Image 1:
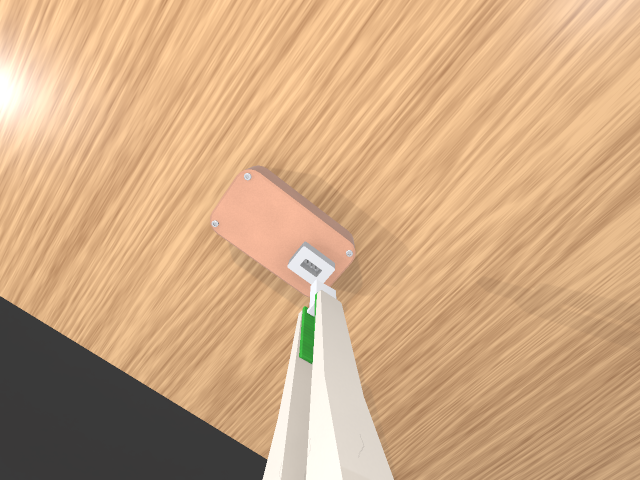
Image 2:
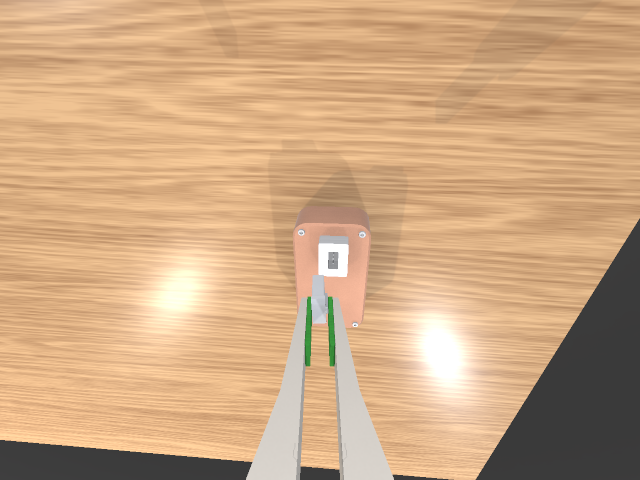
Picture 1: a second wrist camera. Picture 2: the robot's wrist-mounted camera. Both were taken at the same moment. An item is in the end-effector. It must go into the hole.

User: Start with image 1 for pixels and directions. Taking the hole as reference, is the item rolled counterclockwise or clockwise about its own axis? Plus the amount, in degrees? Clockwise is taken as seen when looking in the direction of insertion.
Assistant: 3 deg counterclockwise

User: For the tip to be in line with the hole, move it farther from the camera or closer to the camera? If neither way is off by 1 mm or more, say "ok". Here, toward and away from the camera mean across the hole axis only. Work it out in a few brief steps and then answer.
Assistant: Image 1: tip at (323, 288), hole at (311, 267)
Image 2: tip at (318, 284), hole at (333, 260)
Let g be the gap along the axis, d the offset away from image 1's camera, and s the offset to the right in image 1
s ≈ 7.9 mm
In image 1 it looks 8.9 mm out along the axis: 0.41 g + 0.91 d - 0.05 s = 8.9
In image 2 it looks 12.4 mm out along the axis: 0.59 g - 0.43 d - 0.68 s = 12.4
Solving: g = 28.3 mm, d = -2.5 mm
Answer: Farther

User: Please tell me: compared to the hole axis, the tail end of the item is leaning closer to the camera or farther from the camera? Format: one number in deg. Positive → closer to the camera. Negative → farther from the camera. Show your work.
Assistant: Tip at (323, 288)
10 mm back along its center line: (323, 300)
If it were straight, that would be at (322, 298)
The difference has a component of 2.3 px farther from the camera
At about 1.89 px/mm, that's 2.3 / 1.89 = 1.2 mm
Its tail end leans asin(1.2 / 10) = 7° that way, so its tip points closer to the camera
Answer: -7

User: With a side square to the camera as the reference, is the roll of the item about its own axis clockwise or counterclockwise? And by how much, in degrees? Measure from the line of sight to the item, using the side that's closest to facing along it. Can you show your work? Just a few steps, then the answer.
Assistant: Across its tip, its midline runs from (313, 282) to (333, 294)
Square to the camera, that would run from (311, 288) to (335, 288)
So it's rolled about 35° clockwise
Answer: 35 deg clockwise
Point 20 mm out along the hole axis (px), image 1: (308, 283)
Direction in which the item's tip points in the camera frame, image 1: [0.00, -0.44, 0.90]
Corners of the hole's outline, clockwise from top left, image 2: (328, 251), (338, 252), (337, 269), (328, 268)
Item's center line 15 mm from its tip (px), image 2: (318, 303)
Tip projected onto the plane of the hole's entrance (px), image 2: (322, 252)
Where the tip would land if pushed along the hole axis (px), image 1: (325, 265)

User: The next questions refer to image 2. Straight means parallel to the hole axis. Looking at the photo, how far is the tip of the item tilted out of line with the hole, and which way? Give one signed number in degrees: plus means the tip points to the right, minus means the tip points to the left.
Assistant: -4°
